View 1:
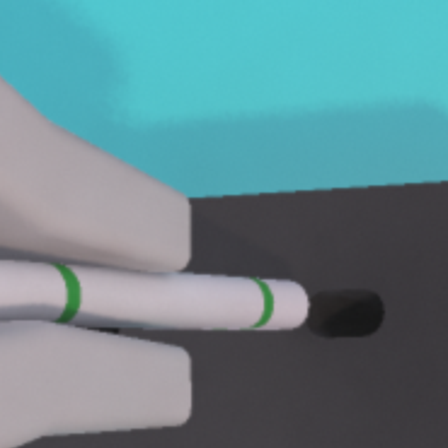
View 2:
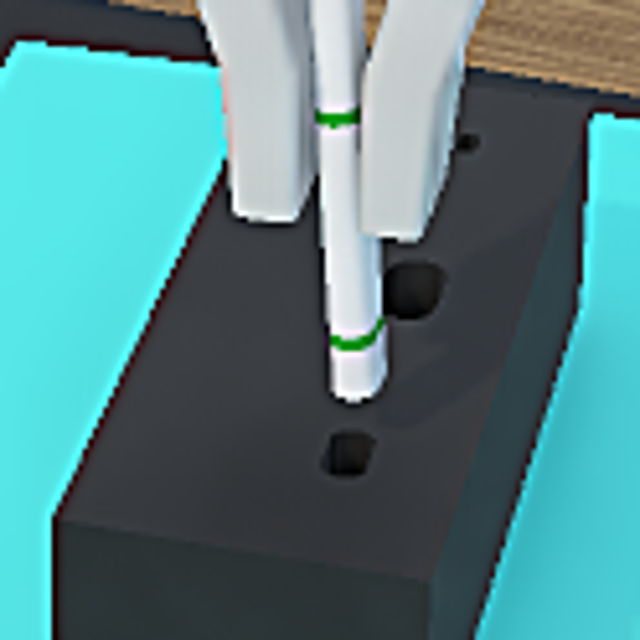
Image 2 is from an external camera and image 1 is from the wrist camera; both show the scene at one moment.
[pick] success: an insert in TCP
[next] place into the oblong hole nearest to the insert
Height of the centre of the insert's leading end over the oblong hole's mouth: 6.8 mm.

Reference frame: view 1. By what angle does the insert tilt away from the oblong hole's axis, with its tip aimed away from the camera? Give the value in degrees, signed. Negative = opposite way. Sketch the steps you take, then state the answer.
If it were straight, the insert would be seen about 31° from end-on
It's seen about 36° from end-on
Its back end leans 36 - 31 = 5° further from the camera, so its tip points nearer to the camera
Final answer: -5

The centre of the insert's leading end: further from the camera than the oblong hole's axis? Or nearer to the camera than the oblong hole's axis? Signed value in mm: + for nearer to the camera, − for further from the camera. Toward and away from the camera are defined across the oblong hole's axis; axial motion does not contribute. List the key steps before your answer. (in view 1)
View 1: tip at (271, 305), oblong hole at (344, 313)
View 2: tip at (360, 380), oblong hole at (348, 454)
Let g be the gap along the axis, d the offset away from view 1's camera, and s the offset downward in view 1
s ≈ 1.4 mm
In view 1 it looks 7.7 mm out along the axis: 0.47 g + 0.88 d - 0.01 s = 7.7
In view 2 it looks 8.5 mm out along the axis: 0.82 g + 0.51 d + 0.26 s = 8.5
Solving: g = 6.7 mm, d = 5.2 mm
Final answer: -5.2

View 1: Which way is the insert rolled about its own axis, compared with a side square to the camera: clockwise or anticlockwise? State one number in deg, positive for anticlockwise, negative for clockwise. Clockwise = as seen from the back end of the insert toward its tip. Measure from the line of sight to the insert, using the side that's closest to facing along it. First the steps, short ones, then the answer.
Across its tip, its midline runs from (269, 281) to (272, 329)
Square to the camera, that would run from (271, 281) to (270, 329)
So it's rolled about 5° anticlockwise
Final answer: +5

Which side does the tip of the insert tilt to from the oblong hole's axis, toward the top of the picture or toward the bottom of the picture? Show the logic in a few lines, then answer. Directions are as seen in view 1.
Tip at (271, 305)
30 mm back along its center line: (71, 296)
If it were straight, that would be at (98, 258)
The difference has a component of 44.5 px toward the bottom of the picture
At about 11.3 px/mm, that's 44.5 / 11.3 = 3.9 mm
Its back end leans asin(3.9 / 30) = 7° that way, so its tip points toward the top of the picture
Final answer: up

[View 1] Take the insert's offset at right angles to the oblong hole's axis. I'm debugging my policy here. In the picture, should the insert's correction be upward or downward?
Upward

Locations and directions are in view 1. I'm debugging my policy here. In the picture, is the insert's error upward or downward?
Downward

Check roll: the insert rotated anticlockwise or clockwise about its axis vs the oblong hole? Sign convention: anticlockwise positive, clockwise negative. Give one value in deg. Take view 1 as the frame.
0
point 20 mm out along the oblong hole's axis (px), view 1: (250, 286)
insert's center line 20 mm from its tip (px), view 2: (349, 223)
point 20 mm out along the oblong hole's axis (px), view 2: (352, 308)
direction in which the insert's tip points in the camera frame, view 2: [0.11, 0.92, 0.37]
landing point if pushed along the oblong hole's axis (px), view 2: (358, 428)
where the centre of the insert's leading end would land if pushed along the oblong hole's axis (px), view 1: (301, 314)
